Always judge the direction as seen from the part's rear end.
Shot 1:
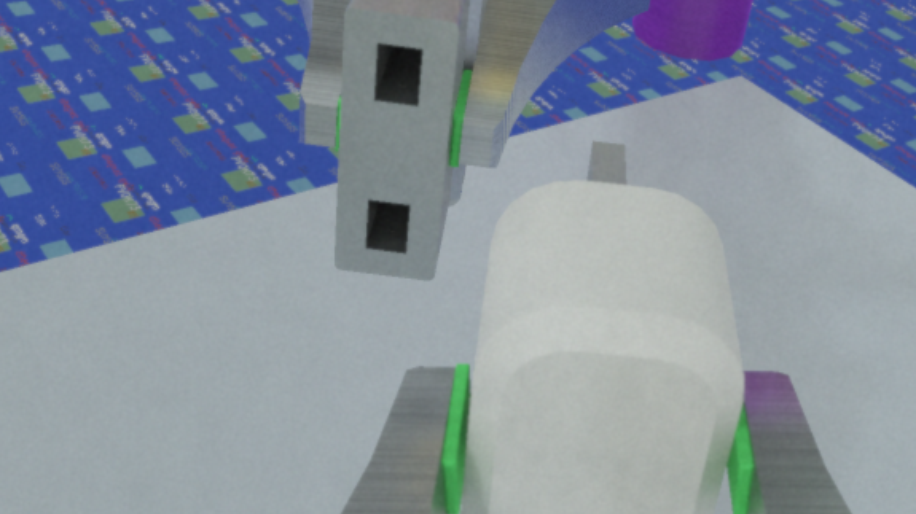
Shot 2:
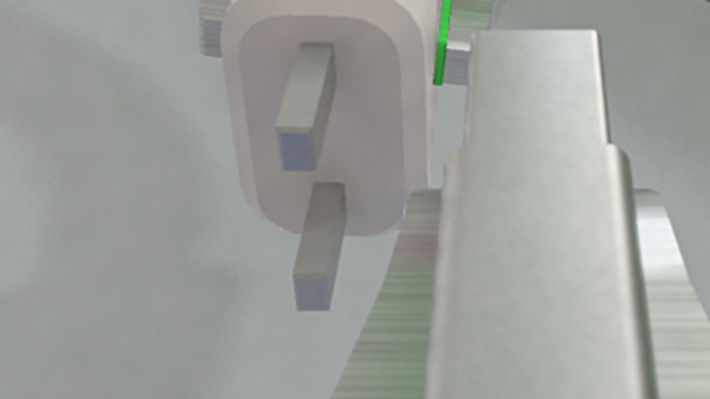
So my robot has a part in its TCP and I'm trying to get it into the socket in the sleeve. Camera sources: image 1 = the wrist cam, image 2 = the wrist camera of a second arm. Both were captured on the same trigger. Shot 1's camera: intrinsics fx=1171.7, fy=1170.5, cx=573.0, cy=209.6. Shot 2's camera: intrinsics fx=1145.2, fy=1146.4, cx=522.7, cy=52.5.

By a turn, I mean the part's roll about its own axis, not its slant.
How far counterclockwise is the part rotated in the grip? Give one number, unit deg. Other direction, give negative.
-6
